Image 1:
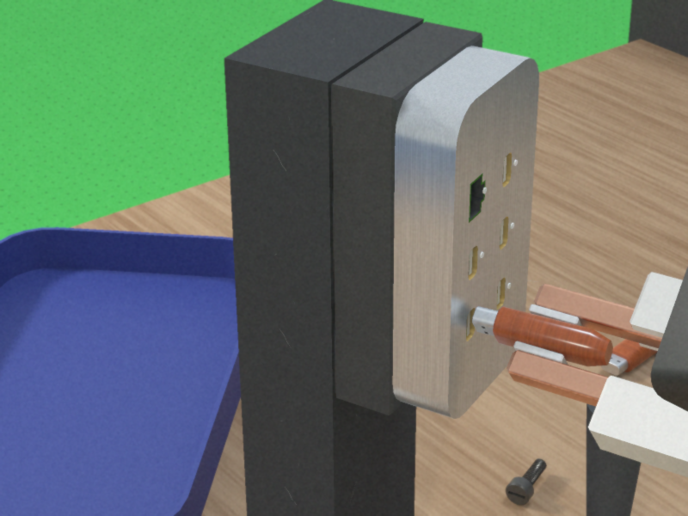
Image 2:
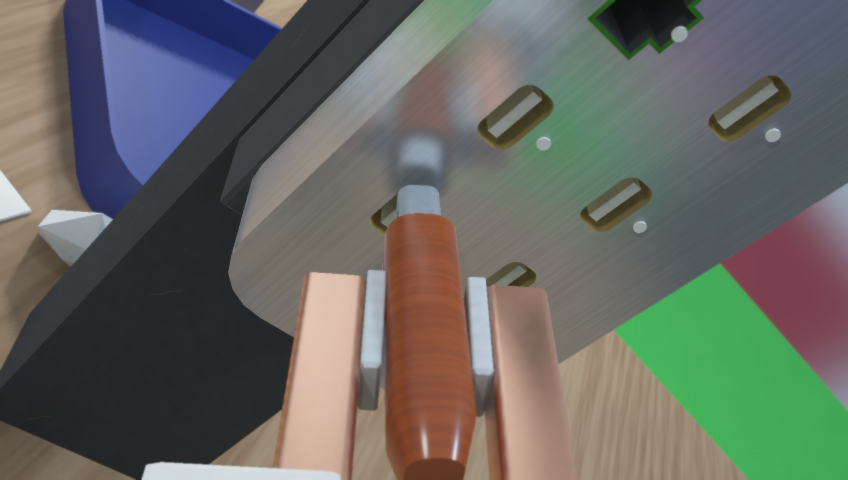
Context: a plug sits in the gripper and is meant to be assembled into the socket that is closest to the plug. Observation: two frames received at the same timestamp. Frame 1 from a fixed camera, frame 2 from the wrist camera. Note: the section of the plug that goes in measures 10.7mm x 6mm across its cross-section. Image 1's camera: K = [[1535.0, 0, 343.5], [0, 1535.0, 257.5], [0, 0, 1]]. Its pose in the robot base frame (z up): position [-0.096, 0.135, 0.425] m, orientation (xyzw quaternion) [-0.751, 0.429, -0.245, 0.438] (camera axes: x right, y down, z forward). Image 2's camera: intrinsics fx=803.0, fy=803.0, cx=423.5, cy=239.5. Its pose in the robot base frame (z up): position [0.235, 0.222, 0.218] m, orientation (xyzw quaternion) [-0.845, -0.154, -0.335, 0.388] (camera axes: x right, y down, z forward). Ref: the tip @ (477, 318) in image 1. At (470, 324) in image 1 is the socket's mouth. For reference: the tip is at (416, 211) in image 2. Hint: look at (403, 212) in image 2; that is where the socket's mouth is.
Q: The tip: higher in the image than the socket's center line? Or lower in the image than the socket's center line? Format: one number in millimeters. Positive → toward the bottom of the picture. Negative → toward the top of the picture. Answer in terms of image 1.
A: -2.4
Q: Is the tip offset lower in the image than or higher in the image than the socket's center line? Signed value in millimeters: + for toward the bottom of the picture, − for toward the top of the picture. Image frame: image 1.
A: -2.4
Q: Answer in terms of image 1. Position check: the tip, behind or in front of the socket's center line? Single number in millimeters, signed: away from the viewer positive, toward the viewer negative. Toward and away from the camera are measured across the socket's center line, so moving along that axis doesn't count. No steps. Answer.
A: -1.6
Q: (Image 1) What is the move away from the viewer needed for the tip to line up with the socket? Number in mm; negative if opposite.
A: 1.6
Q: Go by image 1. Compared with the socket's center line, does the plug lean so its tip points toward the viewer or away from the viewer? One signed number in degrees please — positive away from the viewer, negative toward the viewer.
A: -4
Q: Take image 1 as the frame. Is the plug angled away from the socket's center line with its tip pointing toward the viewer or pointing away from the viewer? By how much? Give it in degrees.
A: 4° toward
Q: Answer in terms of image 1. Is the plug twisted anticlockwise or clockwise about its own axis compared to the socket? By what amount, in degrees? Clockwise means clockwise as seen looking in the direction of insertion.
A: 38° anticlockwise
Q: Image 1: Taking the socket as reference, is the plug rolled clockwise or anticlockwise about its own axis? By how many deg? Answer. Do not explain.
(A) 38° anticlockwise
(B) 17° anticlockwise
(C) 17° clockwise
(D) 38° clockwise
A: A
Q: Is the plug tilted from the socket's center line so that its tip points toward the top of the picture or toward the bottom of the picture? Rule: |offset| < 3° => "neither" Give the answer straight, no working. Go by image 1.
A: neither
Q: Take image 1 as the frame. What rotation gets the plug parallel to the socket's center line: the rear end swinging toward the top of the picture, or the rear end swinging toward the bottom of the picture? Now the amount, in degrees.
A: 2° down
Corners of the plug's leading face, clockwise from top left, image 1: (477, 304), (483, 316), (477, 333), (470, 321)
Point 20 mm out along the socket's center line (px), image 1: (527, 341)
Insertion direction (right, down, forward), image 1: [-0.86, -0.25, 0.45]
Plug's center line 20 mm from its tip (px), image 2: (422, 314)
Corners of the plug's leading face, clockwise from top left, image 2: (398, 183), (440, 184), (432, 238), (393, 236)
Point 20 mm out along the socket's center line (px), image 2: (400, 306)
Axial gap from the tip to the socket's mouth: 2.2 mm
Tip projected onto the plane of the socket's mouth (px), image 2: (416, 202)
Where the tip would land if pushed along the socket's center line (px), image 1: (471, 317)
